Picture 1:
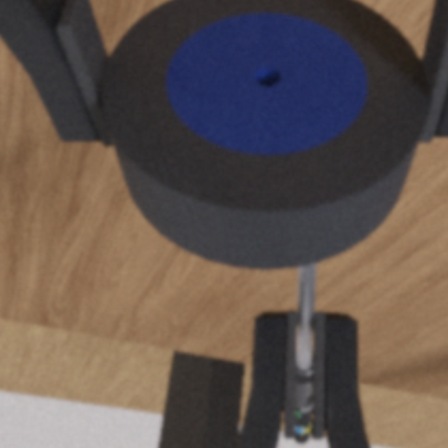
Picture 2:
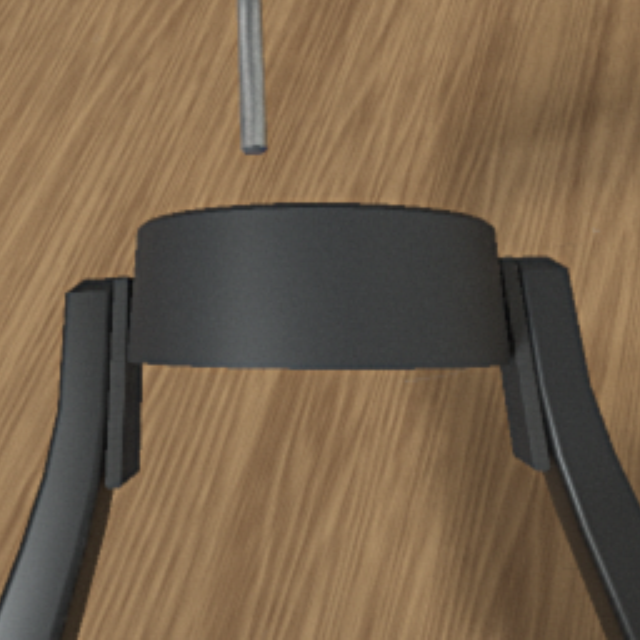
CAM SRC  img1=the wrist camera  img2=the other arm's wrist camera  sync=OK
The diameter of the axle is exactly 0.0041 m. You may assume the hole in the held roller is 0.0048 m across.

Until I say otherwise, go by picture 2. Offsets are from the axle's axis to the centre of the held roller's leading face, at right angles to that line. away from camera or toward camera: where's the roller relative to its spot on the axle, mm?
away from camera, 17.9 mm

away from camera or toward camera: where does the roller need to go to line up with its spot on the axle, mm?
toward camera, 17.9 mm

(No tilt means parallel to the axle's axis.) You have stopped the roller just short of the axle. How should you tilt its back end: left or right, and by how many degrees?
Right, 3°

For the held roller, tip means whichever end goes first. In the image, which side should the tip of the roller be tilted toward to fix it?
Left

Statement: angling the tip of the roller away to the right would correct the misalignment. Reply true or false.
false

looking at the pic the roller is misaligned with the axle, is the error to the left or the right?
to the right

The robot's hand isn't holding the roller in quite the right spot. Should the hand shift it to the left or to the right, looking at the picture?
It should shift it to the left.
